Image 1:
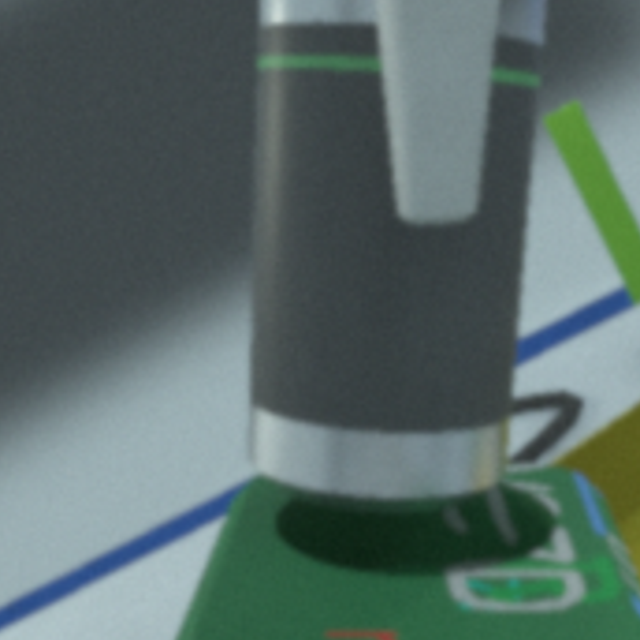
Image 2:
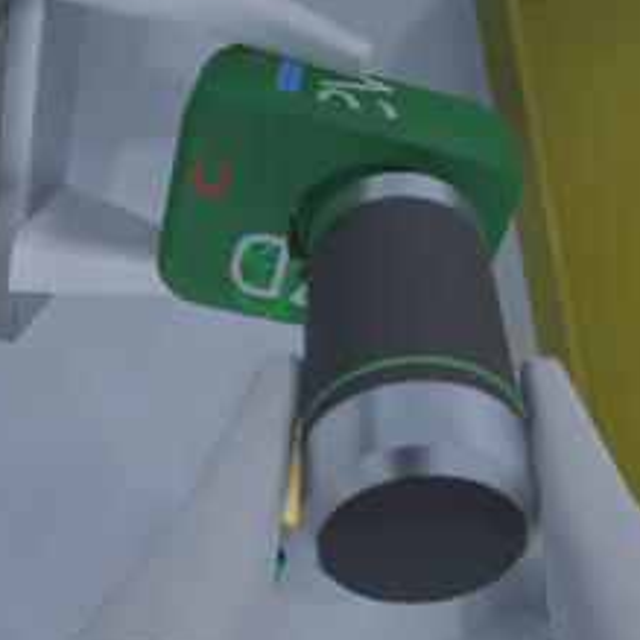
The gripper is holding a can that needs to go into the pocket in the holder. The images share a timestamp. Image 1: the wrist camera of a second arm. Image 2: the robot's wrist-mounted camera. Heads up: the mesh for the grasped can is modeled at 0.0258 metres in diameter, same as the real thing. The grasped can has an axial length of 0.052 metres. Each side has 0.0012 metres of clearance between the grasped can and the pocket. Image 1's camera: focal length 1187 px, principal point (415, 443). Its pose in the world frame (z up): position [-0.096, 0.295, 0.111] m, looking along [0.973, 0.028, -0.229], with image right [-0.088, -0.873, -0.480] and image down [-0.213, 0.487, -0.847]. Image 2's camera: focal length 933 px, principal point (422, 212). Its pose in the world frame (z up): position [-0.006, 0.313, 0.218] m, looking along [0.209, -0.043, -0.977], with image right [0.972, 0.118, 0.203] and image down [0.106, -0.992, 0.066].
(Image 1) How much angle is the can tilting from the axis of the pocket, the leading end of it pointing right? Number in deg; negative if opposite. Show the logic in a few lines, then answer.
Leading end at (376, 478)
20 mm back along its center line: (388, 277)
If it were straight, that would be at (374, 279)
The difference has a component of 13.3 px right
At about 10.47 px/mm, that's 13.3 / 10.47 = 1.3 mm
Its rear end leans asin(1.3 / 20) = 4° that way, so its leading end points left
Final answer: -4

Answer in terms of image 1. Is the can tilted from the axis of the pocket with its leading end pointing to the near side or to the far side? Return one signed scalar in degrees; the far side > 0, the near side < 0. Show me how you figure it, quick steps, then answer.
If it were straight, the can would be seen about 70° from end-on
It's seen about 74° from end-on
Its rear end leans 74 - 70 = 4° to the far side, so its leading end points to the near side
Final answer: -4

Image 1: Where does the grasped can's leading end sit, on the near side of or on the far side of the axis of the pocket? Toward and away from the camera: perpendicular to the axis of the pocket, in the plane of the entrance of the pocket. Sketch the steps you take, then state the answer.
Image 1: leading end at (376, 478), pocket at (415, 517)
Image 2: leading end at (396, 237), pocket at (378, 243)
Let g be the gap along the axis, d the offset away from image 1's camera, and s the offset to the right in image 1
s ≈ -3.9 mm
In image 1 it looks 3.9 mm out along the axis: 0.93 g + 0.37 d + 0.01 s = 3.9
In image 2 it looks 2.6 mm across the axis (right is positive): 0.97 d - 0.23 s = 2.6
Solving: g = 3.5 mm, d = 1.8 mm
Final answer: Far side

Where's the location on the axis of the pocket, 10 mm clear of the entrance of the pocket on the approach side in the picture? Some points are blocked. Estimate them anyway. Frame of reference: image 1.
(415, 421)

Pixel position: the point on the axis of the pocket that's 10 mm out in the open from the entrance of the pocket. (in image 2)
(377, 281)

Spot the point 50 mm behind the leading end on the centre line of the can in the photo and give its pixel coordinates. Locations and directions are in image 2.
(421, 525)

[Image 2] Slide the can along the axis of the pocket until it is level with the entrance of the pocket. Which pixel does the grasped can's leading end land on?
(396, 225)

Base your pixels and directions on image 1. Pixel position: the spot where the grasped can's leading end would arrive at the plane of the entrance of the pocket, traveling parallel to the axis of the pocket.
(377, 511)
